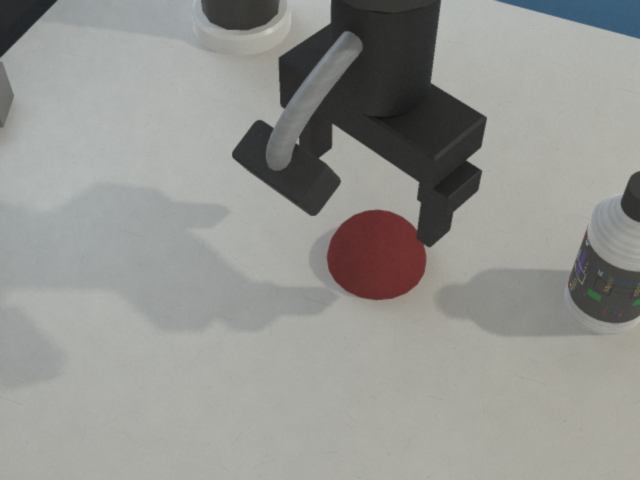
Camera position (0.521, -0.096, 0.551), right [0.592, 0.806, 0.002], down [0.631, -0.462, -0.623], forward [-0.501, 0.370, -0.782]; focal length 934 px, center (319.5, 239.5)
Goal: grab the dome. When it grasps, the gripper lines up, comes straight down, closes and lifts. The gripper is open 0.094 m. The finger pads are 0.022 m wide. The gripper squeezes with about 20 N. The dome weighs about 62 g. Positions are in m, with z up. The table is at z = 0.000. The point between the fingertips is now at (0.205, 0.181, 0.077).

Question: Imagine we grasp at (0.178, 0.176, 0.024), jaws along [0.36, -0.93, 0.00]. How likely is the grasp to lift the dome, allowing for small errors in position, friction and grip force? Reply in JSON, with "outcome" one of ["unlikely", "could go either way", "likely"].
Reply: {"outcome": "unlikely"}
